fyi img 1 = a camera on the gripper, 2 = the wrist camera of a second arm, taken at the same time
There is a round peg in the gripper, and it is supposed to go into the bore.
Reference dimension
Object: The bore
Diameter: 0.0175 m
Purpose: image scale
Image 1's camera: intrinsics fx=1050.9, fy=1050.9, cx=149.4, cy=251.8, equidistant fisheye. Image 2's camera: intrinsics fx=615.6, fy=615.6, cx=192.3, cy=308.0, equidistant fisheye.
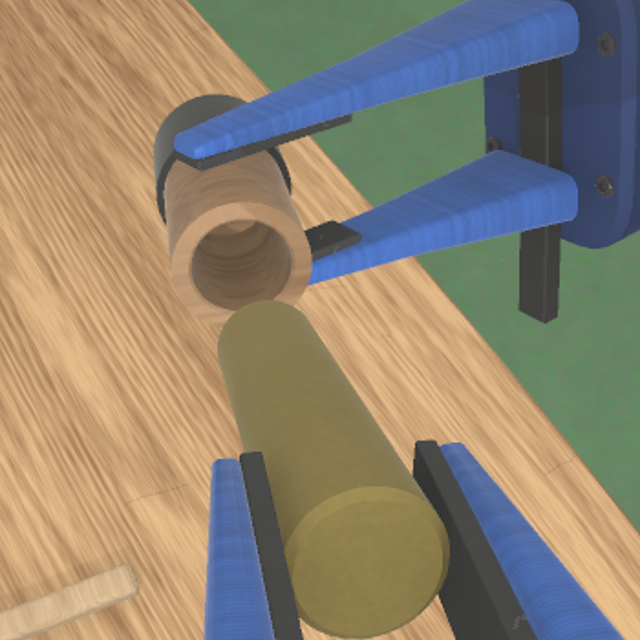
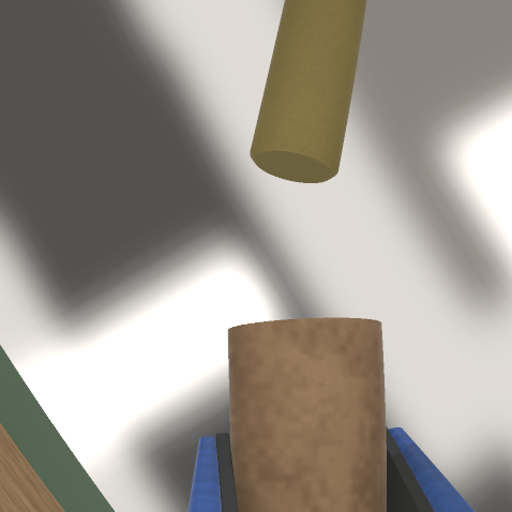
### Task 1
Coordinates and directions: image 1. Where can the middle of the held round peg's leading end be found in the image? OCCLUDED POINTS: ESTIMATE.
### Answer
(266, 347)

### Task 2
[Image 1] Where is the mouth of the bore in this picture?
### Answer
(242, 267)

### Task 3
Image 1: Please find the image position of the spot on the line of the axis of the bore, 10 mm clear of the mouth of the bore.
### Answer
(248, 294)

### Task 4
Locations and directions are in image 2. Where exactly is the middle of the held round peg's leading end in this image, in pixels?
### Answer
(292, 167)

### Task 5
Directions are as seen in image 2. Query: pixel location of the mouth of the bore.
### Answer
(304, 327)

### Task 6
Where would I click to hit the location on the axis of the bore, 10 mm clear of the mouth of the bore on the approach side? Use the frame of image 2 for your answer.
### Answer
(301, 265)

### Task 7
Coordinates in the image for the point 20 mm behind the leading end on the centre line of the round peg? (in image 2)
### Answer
(313, 66)

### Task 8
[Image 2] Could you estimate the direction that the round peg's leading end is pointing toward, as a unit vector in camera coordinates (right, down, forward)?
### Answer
[-0.23, 0.97, -0.11]

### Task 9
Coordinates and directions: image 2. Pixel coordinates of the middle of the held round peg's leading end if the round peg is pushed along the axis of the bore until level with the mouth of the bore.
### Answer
(302, 327)

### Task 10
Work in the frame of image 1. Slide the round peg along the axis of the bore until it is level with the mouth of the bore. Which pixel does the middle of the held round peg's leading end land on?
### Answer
(247, 269)

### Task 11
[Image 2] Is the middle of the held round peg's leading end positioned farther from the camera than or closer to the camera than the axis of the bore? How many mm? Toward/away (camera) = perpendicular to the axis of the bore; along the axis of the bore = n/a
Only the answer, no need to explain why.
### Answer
1.0 mm closer

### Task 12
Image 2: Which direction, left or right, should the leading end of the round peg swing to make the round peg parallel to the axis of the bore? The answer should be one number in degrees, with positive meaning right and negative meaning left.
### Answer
15
